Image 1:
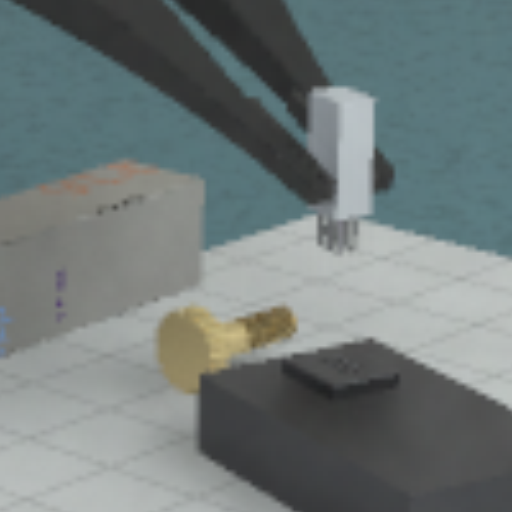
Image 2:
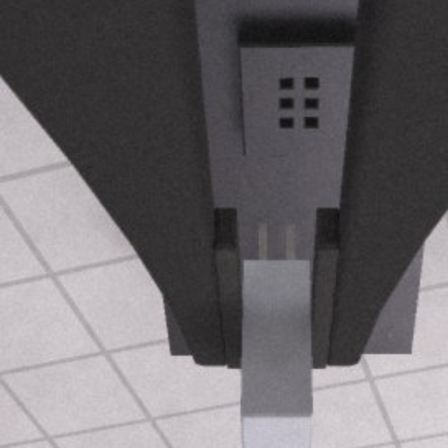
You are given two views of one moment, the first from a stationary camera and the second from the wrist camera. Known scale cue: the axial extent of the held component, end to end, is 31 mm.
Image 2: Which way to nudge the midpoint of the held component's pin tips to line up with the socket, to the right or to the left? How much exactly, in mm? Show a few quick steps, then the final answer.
Tip at (276, 246), socket at (299, 103)
Gap along the axis ≈ 25.7 mm
Pushed straight in, it lands at (276, 112)
Its miss has a component of 22.4 px to the left
Scale that way ≈ 7.1 px/mm
Offset = 22.4 / 7.1 = 3.2 mm
So: 3.2 mm right
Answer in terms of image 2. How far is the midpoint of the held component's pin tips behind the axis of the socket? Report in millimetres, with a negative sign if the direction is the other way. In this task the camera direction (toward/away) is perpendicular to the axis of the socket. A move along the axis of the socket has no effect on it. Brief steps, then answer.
Image 2: tip at (276, 246), socket at (299, 103)
Image 1: tip at (336, 248), socket at (340, 364)
Let g be the gap along the axis, d the offset away from image 2's camera, and s the offset to the right in image 2
s ≈ -3.2 mm
In image 2 it looks 17.8 mm out along the axis: 0.65 g + 0.76 d + 0.01 s = 17.8
In image 1 it looks 23.2 mm out along the axis: 0.94 g - 0.28 d + 0.18 s = 23.2
Solving: g = 25.7 mm, d = 1.5 mm
So: 1.5
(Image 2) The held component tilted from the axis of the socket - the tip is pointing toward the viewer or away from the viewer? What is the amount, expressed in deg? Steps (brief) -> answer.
Tip at (276, 246)
30 mm back along its center line: (276, 438)
If it were straight, that would be at (276, 438)
The difference has a component of 0.0 px toward the viewer
At about 4.91 px/mm, that's 0.0 / 4.91 = 0.0 mm
Its rear end leans asin(0.0 / 30) = 0° that way
So: 0°
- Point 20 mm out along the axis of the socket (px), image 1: (343, 271)
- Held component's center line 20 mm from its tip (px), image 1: (340, 149)
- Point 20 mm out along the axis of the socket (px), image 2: (300, 205)
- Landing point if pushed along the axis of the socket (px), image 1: (331, 369)
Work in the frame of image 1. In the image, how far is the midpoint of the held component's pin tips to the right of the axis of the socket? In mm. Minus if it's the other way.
-1.7
